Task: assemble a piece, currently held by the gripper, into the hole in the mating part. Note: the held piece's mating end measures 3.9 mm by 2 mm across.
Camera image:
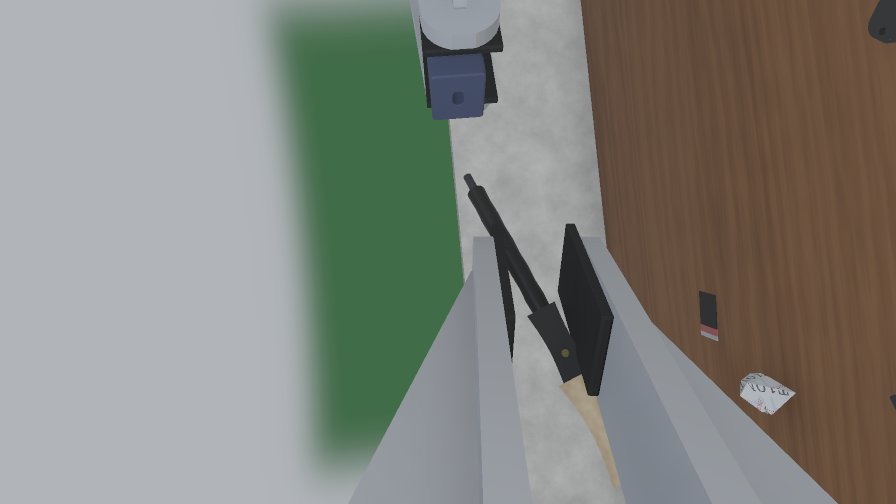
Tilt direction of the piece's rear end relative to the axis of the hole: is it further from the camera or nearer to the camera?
further
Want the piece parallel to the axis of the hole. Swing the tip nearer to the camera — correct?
no
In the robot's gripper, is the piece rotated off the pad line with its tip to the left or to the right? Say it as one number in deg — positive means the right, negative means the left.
-26
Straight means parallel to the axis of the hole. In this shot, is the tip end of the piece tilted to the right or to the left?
It's tilted to the left.
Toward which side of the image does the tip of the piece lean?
Left
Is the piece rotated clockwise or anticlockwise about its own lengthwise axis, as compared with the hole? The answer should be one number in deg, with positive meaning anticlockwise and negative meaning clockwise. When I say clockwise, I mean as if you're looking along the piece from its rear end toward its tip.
17
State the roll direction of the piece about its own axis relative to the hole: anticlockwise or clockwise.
anticlockwise
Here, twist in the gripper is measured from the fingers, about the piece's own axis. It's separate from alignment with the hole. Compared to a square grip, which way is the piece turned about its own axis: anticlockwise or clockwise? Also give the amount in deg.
anticlockwise, 16°
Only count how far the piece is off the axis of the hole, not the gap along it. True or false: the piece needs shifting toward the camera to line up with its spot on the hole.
True
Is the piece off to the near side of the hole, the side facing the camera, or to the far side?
far
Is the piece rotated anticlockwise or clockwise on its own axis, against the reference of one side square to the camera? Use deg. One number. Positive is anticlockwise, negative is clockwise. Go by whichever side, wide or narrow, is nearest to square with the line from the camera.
0
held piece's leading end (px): [467, 177]
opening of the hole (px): [458, 98]
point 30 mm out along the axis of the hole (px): [471, 206]
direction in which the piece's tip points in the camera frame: [-0.43, -0.84, 0.34]
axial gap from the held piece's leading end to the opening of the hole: 15.7 mm
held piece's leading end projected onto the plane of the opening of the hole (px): [461, 126]
